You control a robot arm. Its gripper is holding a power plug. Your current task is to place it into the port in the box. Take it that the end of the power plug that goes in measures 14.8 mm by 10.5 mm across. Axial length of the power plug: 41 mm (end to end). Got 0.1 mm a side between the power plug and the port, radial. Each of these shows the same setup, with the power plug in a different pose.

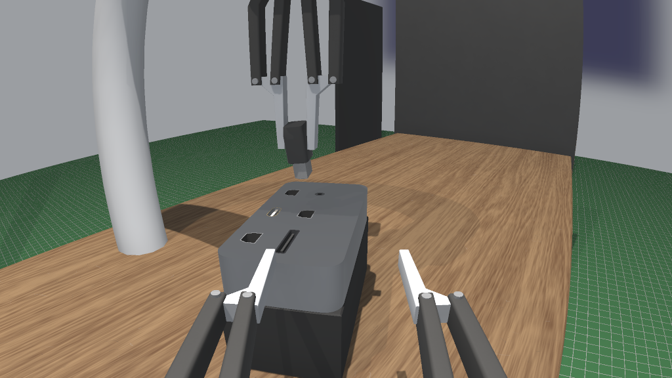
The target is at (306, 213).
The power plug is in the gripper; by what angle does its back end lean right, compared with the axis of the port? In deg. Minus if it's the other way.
-7.5
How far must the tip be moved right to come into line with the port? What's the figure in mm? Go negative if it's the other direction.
1
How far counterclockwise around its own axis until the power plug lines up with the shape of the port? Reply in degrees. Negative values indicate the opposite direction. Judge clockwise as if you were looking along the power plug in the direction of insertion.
0.7

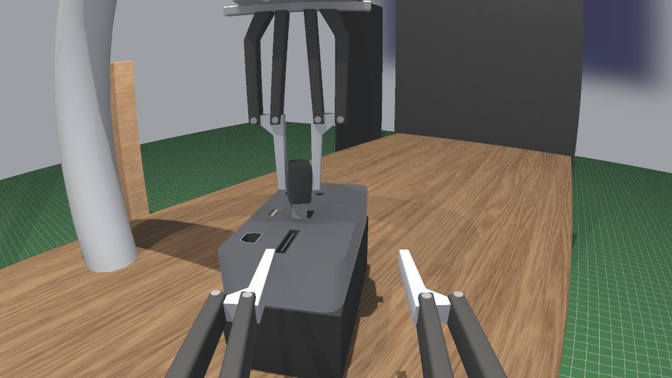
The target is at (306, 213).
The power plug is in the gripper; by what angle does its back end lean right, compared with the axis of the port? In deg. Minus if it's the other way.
3.9
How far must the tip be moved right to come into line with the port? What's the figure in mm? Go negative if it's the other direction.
6
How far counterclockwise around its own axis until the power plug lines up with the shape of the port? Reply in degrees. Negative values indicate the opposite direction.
-24.7

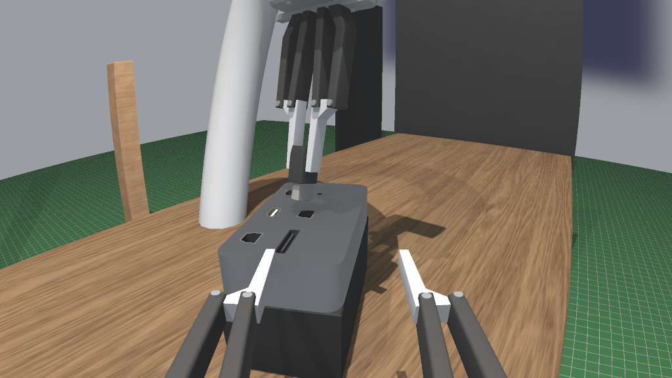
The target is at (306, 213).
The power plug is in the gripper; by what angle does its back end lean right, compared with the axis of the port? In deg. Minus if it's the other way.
7.1
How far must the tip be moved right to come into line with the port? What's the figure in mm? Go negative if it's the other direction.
4
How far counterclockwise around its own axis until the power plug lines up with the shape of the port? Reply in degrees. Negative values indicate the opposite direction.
32.0

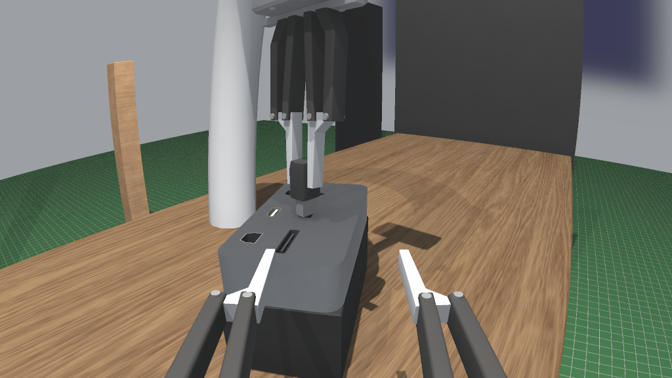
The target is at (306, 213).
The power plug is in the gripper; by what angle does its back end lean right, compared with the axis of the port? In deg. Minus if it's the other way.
0.0
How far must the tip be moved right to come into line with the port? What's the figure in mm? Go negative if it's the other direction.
0
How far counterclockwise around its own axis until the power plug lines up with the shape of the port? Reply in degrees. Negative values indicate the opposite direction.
32.9

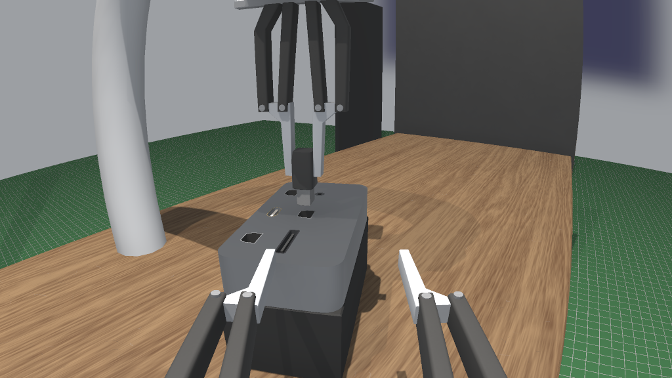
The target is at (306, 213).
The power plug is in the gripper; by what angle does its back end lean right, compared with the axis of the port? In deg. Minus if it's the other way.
0.0
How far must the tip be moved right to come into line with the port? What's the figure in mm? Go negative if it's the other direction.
0
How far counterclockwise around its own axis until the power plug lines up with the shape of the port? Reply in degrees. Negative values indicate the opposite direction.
0.0

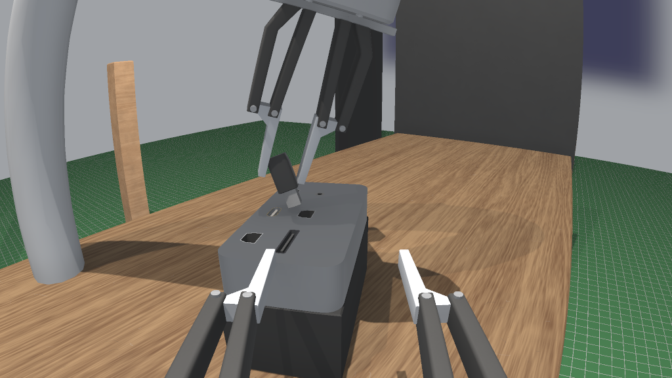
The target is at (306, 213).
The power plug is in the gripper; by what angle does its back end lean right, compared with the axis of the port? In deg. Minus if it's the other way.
-19.0
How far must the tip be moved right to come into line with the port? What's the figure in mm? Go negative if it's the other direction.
8
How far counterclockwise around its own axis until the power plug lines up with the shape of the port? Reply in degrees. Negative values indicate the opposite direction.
-14.5

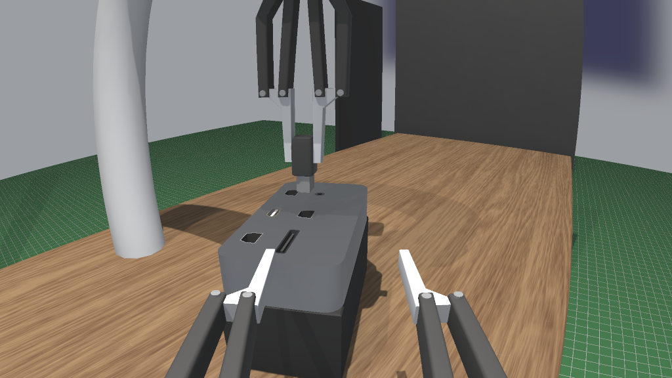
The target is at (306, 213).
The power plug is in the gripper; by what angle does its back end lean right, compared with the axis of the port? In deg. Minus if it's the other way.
0.1
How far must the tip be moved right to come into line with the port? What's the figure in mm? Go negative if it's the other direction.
0
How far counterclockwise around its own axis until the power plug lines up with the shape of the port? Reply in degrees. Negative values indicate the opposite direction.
0.0

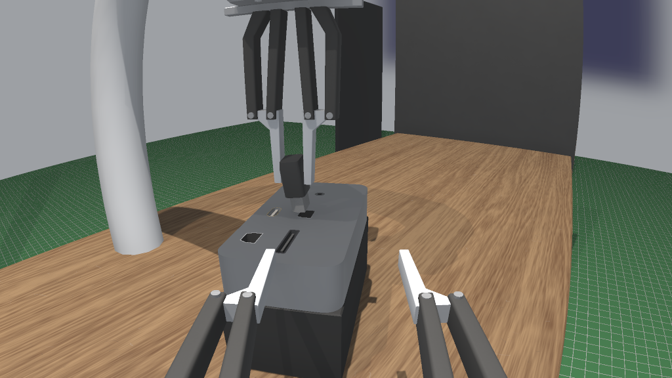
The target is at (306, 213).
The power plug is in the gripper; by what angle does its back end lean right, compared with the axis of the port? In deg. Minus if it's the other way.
-8.3
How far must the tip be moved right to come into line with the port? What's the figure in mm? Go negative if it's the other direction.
4
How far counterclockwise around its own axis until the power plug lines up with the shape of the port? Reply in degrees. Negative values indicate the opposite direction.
1.2
